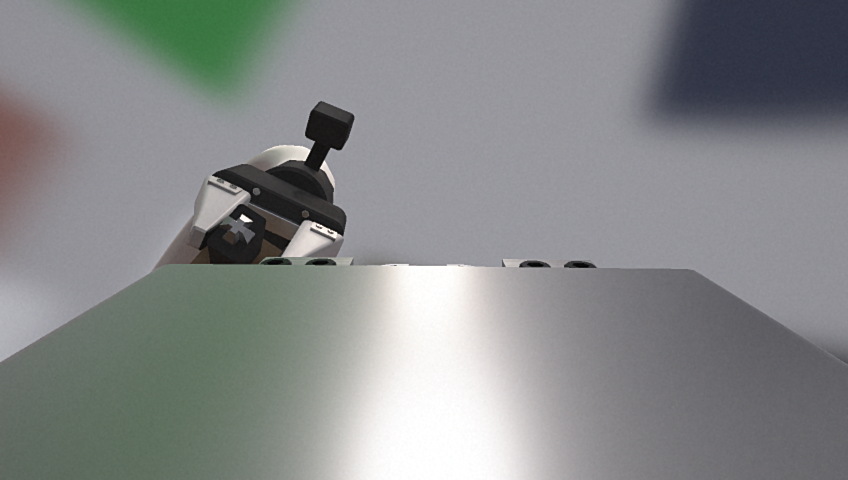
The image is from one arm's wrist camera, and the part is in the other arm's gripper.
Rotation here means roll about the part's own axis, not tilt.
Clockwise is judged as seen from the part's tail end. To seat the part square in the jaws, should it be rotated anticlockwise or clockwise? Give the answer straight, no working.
clockwise
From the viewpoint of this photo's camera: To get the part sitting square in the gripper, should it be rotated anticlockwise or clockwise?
anticlockwise
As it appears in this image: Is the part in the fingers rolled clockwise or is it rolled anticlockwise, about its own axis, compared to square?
clockwise
